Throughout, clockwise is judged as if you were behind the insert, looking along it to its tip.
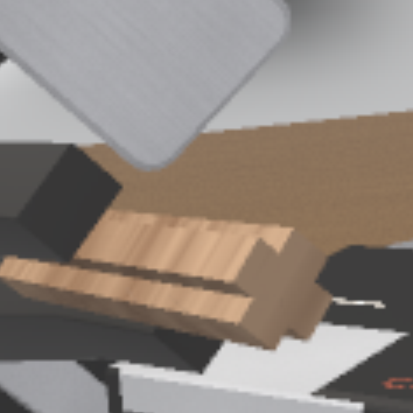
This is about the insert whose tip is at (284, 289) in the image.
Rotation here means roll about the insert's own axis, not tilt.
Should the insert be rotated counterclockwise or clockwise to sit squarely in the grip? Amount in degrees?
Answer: counterclockwise, 4 degrees
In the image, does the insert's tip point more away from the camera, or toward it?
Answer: toward
